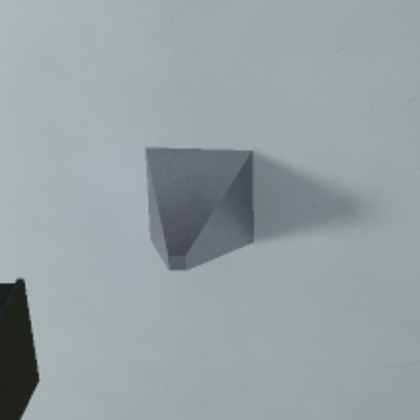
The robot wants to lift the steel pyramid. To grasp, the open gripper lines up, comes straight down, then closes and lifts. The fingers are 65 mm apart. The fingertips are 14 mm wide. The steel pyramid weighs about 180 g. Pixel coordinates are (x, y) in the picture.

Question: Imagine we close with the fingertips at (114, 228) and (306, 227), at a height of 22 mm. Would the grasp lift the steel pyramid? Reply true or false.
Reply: true
